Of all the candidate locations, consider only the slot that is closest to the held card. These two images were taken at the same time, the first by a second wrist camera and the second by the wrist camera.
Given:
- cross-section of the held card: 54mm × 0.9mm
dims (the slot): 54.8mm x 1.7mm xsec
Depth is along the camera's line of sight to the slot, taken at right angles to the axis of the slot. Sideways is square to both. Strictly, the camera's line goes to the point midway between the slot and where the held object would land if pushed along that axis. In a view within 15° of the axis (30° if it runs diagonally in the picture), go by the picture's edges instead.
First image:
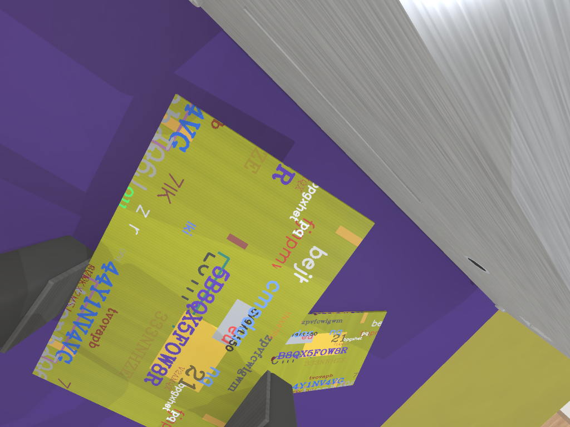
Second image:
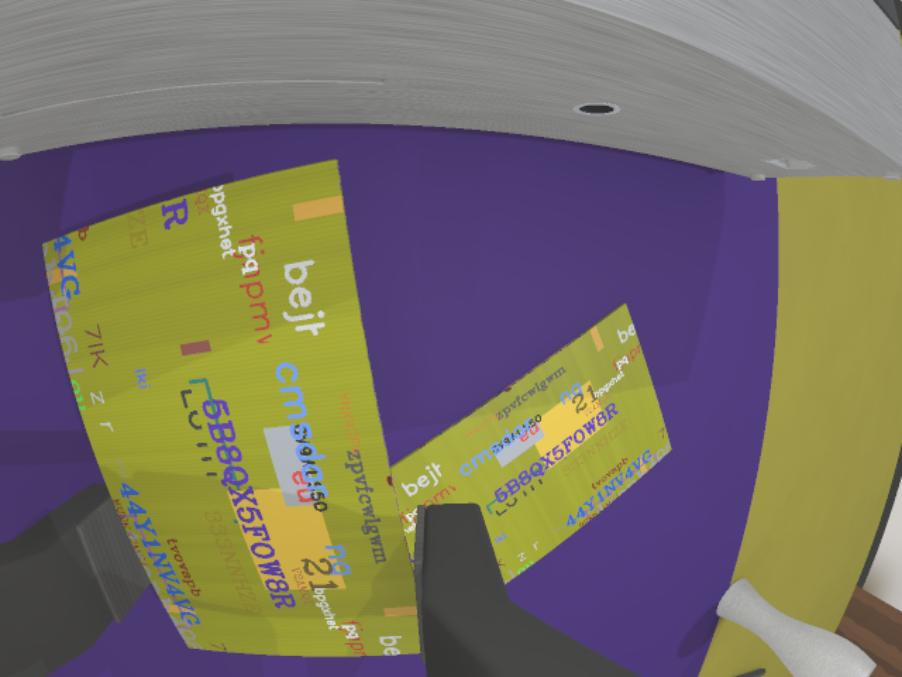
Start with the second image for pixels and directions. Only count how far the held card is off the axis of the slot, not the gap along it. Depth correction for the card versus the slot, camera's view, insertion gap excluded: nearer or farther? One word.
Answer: nearer
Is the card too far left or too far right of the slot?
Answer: left
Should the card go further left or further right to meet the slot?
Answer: right
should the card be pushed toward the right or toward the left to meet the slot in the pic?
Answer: toward the right
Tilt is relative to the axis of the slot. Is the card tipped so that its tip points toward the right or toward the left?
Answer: Its tip points toward the left.
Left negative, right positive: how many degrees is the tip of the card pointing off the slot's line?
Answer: -6°
